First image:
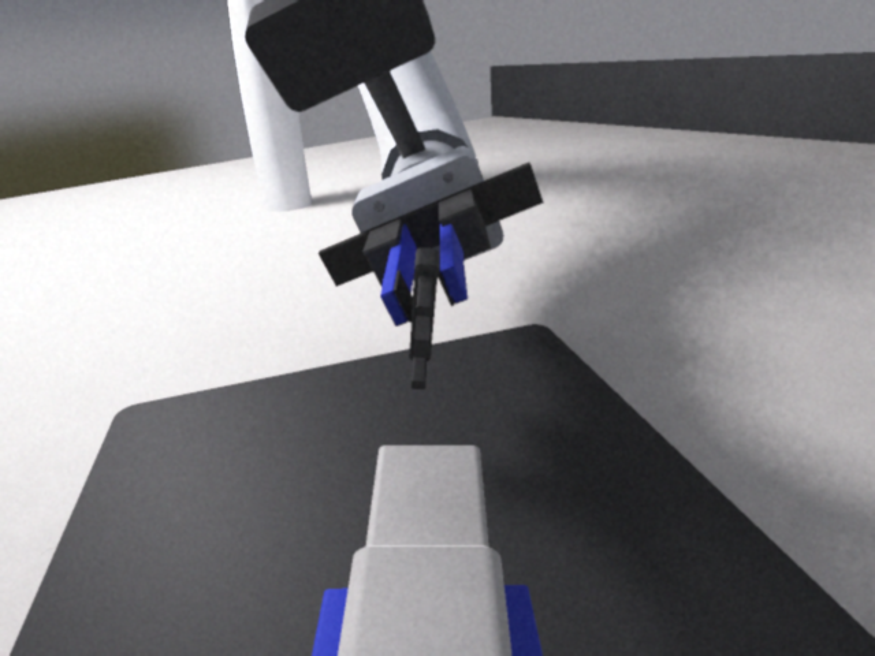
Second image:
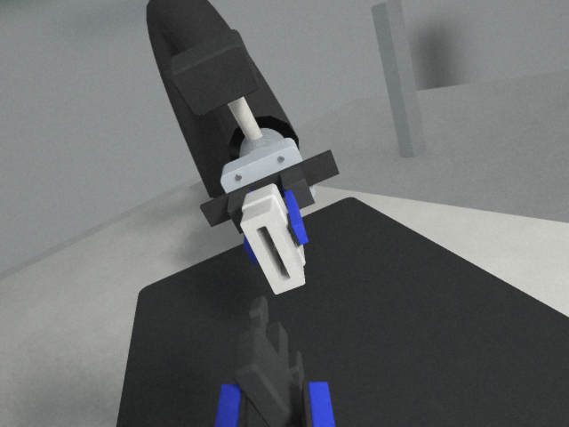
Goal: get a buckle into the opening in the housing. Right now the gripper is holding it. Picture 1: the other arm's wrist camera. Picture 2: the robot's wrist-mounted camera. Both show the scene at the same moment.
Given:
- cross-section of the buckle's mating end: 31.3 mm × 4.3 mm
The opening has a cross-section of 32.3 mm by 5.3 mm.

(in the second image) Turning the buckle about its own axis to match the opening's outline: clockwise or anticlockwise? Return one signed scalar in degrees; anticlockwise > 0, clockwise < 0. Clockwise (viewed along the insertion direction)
-4.5
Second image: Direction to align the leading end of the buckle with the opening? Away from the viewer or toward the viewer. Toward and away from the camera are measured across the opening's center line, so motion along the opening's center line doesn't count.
Away
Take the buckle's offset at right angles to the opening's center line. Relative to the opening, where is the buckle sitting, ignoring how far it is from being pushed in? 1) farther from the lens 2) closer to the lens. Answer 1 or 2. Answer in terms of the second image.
2
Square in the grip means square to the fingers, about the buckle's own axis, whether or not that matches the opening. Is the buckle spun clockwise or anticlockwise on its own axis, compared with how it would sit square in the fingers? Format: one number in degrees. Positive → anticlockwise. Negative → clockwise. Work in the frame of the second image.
27.5
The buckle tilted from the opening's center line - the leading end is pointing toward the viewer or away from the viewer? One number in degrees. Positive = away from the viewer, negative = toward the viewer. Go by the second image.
0.0
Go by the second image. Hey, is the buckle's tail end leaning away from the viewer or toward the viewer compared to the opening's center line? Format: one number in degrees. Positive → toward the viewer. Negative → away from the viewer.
0.0
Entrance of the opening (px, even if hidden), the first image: [430, 533]
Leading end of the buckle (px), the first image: [421, 349]
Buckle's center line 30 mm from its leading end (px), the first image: [423, 301]
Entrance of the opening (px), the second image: [273, 254]
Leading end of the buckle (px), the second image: [277, 329]
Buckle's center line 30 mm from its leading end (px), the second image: [277, 404]
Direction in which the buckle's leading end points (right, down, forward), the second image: [-0.01, -0.35, 0.94]
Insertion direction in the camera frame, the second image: [-0.01, -0.35, 0.94]
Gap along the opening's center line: 61.7 mm
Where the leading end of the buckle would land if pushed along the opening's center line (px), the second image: [278, 248]
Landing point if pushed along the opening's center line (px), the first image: [411, 525]
